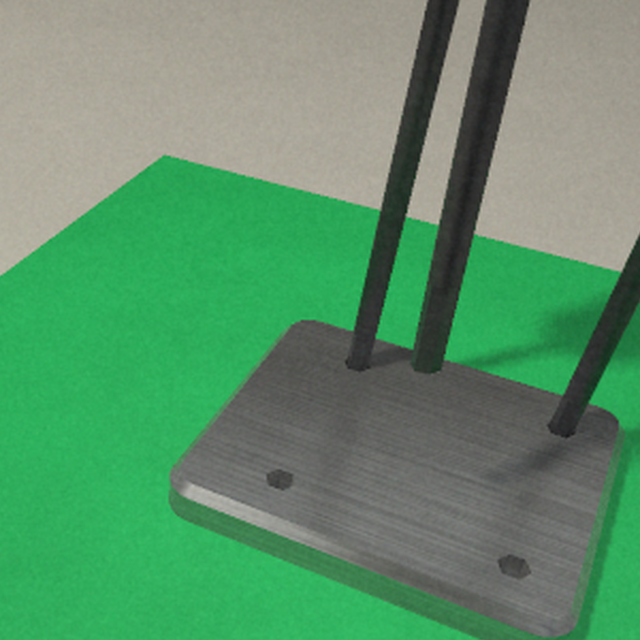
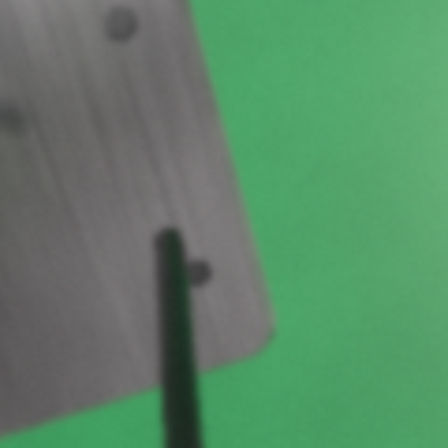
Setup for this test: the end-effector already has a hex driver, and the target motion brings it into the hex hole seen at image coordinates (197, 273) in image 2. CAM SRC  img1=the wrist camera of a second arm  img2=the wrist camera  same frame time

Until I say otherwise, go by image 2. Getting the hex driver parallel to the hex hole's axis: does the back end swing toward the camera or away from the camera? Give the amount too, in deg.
toward, 4.9°
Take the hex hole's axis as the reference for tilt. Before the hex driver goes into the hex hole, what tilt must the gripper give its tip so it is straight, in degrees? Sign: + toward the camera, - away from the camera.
-4.9°
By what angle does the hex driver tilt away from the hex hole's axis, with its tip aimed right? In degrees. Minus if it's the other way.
5.3
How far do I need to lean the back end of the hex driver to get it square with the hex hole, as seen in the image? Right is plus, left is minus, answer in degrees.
5.3°
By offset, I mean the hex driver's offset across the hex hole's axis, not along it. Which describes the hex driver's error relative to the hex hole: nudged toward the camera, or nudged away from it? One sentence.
It's nudged toward the camera.
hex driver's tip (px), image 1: (425, 368)
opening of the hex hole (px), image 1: (280, 479)
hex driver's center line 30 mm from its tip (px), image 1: (493, 62)
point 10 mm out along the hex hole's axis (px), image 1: (290, 421)
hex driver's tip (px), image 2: (169, 239)
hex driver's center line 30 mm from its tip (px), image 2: (179, 392)
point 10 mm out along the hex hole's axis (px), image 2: (206, 304)
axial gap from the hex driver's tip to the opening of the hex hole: 22.0 mm
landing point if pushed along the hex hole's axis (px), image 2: (151, 176)
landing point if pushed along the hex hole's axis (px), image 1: (381, 507)
